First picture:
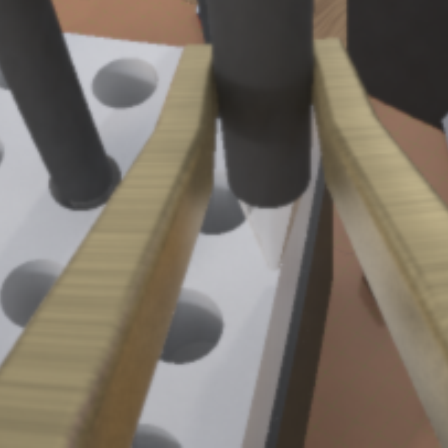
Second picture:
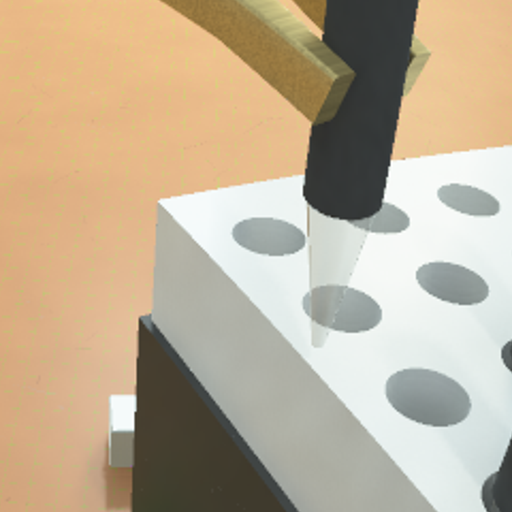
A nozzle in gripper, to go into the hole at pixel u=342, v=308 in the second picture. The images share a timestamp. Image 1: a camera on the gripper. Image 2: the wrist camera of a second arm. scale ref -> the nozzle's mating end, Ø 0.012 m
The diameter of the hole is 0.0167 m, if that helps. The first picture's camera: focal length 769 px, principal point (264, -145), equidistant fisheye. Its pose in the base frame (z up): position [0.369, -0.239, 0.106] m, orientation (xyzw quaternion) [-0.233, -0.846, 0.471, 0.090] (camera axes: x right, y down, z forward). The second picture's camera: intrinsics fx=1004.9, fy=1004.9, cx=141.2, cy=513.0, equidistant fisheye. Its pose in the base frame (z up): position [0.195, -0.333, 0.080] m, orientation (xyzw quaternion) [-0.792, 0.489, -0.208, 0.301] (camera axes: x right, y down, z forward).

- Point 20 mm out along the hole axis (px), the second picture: (358, 224)
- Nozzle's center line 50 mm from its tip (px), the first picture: (265, 104)
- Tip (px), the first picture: (273, 265)
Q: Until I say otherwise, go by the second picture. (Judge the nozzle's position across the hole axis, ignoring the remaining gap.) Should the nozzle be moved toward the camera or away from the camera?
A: away from the camera
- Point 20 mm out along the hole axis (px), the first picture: (161, 282)
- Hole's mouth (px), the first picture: (179, 325)
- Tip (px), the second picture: (317, 343)
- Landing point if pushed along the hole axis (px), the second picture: (313, 365)
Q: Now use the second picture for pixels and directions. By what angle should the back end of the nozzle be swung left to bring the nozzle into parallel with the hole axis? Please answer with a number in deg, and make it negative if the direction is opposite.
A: 0
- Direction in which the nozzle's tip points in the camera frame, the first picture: [0.03, 0.85, 0.52]
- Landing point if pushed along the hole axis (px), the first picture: (275, 276)
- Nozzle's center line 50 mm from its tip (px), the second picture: (357, 100)
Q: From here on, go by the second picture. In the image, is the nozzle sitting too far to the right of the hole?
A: No
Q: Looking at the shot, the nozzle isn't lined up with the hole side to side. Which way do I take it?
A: Right
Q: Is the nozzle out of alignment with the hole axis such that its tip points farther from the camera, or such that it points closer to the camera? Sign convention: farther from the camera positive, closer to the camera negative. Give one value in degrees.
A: 2
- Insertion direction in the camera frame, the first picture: [0.07, 0.84, 0.54]
